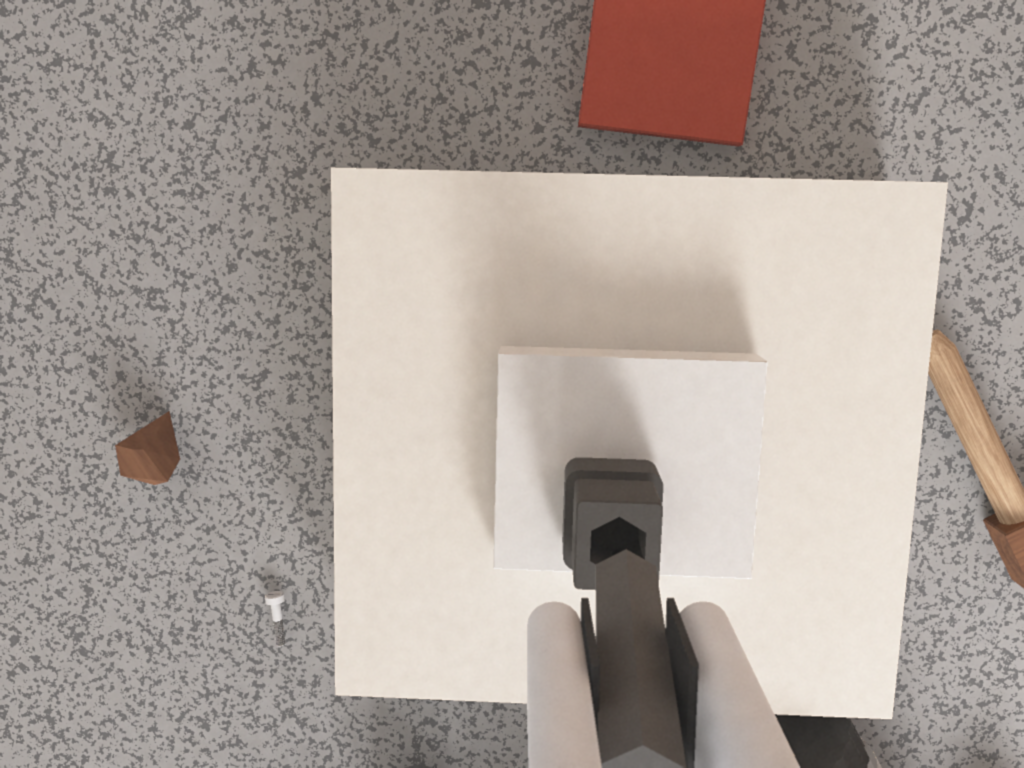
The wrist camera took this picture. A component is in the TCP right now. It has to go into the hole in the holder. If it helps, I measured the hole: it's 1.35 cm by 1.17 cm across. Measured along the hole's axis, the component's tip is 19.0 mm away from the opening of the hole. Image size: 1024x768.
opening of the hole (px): [617, 547]
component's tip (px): [625, 581]
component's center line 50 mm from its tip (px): [638, 746]
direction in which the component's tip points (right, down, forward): [0.08, -0.26, 0.96]
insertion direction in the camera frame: [0.04, -0.17, 0.98]
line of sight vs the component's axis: 27°
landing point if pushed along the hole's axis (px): [618, 546]
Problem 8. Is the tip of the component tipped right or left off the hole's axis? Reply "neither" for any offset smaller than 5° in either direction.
neither
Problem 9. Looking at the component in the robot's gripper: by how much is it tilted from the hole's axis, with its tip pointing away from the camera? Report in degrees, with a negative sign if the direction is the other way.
-5
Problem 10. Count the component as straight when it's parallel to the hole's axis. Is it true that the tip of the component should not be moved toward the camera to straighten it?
Yes
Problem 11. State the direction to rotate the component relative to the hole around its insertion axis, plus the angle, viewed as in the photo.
clockwise, 2°
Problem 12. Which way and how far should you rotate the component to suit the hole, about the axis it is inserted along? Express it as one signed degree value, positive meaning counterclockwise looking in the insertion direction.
-2°
